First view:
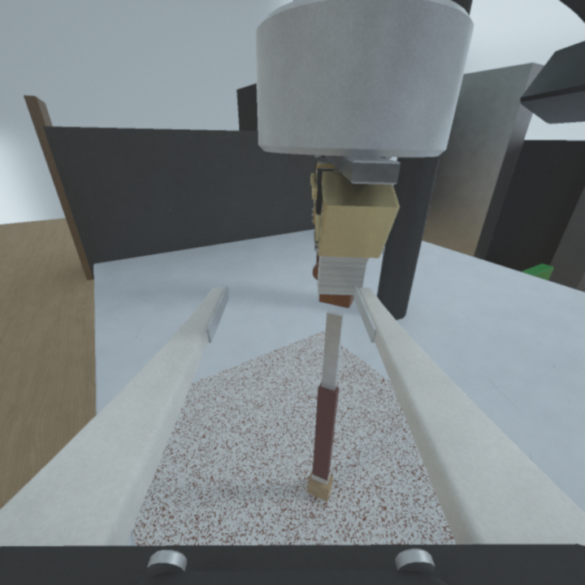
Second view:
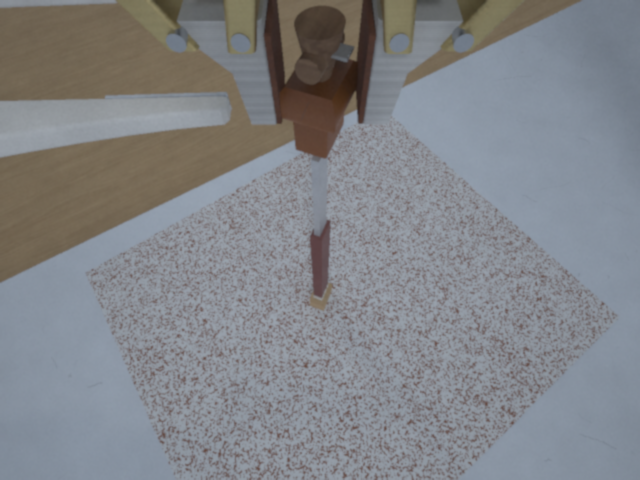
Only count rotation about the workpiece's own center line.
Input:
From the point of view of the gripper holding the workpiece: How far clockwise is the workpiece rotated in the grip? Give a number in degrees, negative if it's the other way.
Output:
22

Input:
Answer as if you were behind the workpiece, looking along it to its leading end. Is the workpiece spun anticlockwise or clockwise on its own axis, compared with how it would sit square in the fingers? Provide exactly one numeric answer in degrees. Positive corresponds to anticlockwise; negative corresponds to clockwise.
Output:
-22

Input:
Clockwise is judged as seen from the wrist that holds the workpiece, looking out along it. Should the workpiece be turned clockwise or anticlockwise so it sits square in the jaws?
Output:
Anticlockwise

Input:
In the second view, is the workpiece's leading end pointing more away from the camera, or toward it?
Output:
Away

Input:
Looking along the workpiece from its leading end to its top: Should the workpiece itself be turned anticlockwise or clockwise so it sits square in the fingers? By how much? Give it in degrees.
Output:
22° clockwise
